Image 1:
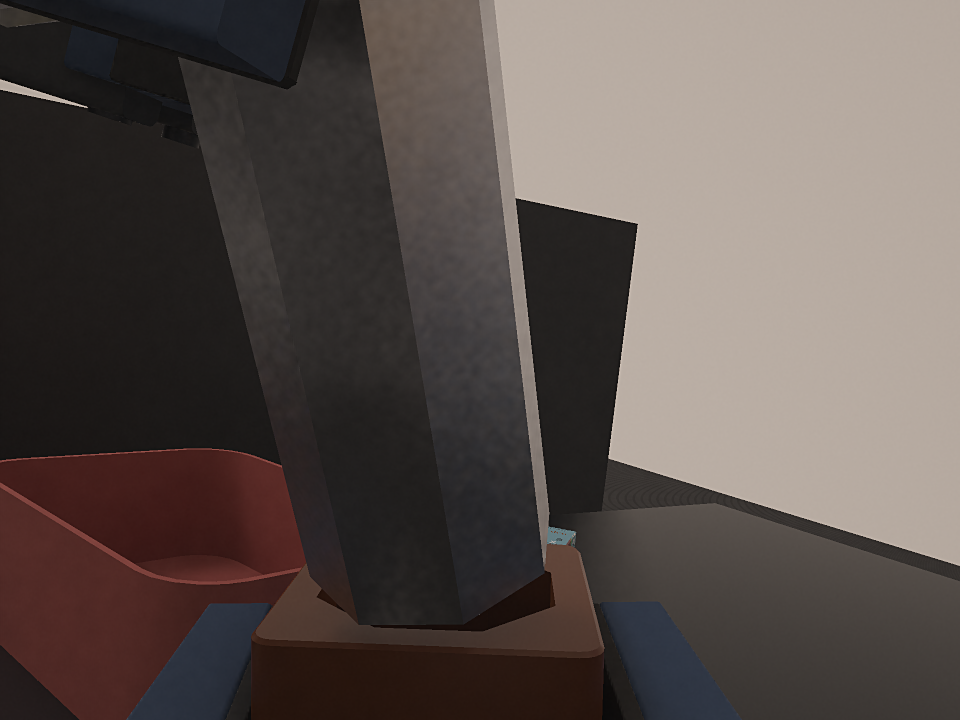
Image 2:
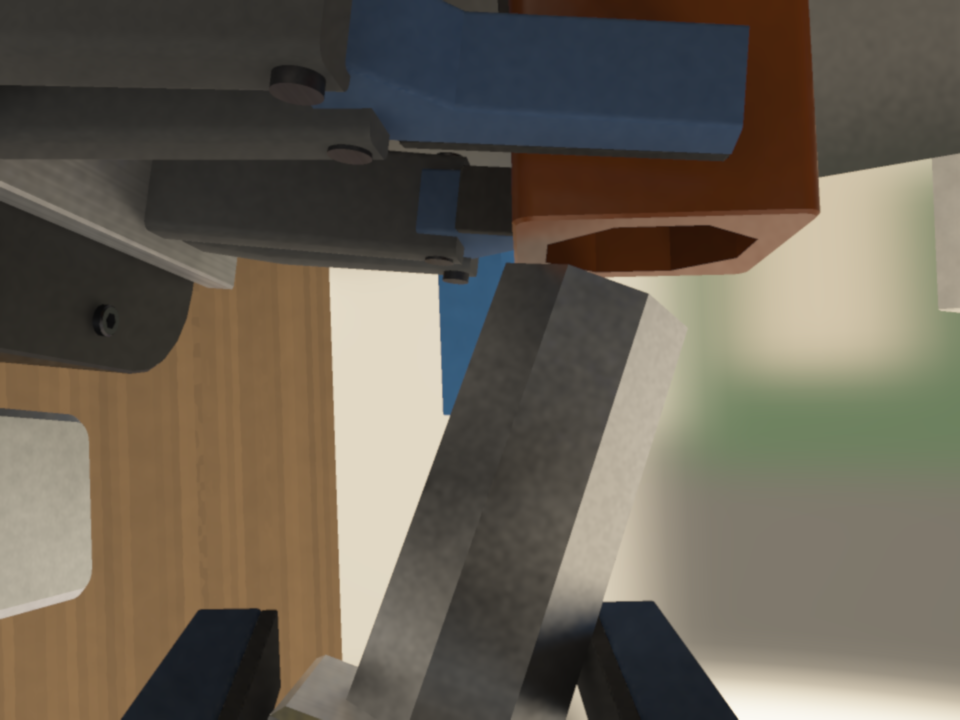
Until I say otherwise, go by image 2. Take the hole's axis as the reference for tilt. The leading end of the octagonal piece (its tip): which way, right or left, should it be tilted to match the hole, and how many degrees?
Left, 19°
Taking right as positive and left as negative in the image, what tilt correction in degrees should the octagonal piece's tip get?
-19°
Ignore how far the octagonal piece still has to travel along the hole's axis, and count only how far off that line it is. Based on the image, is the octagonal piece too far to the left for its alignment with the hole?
Yes
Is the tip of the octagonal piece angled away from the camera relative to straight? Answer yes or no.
yes
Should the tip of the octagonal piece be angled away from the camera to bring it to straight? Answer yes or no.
no
